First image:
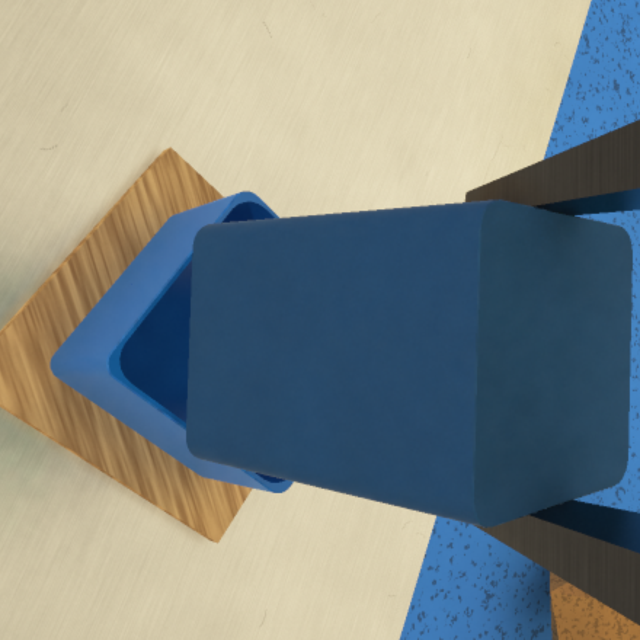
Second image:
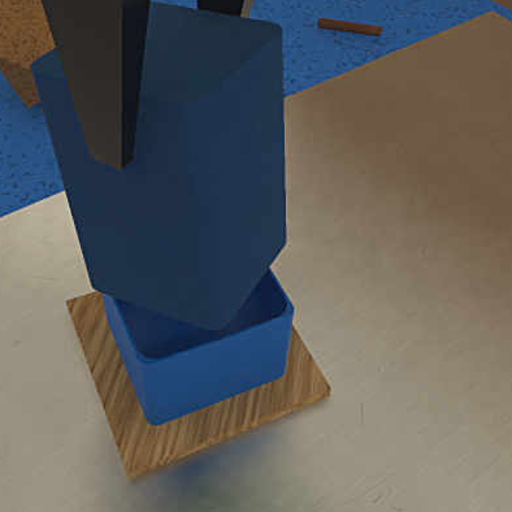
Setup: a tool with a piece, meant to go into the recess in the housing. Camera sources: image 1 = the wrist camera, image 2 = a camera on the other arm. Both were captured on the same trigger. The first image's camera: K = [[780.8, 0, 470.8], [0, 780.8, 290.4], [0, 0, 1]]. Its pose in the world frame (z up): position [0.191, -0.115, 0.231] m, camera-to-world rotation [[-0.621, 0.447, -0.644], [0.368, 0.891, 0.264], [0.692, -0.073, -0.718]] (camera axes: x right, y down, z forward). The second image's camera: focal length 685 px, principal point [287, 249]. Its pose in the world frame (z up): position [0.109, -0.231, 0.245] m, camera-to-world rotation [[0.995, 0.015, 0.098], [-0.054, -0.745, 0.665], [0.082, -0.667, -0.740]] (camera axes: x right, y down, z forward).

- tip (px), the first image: [285, 339]
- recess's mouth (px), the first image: [264, 342]
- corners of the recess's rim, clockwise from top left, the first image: [246, 190], [384, 324], [282, 492], [106, 365]
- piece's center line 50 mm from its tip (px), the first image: [437, 350]
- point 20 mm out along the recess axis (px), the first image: [306, 339]
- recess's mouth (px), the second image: [192, 279]
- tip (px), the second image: [191, 260]
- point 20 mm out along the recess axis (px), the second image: [191, 243]
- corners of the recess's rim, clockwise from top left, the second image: [95, 248], [231, 210], [293, 311], [144, 364]
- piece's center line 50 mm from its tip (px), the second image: [175, 140]
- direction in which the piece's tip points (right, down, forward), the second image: [0.01, 0.76, 0.65]
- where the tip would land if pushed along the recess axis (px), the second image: [192, 280]
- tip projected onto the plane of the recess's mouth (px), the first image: [263, 341]

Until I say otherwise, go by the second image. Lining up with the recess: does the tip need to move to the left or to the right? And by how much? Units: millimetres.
left, 0.1 mm

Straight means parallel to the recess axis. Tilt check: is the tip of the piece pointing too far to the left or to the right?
right

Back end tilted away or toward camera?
away

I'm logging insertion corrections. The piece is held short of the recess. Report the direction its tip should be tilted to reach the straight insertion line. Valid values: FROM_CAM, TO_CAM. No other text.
FROM_CAM

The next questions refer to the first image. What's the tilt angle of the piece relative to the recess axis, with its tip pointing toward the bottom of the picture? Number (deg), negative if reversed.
-4.4

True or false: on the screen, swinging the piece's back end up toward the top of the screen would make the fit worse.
False
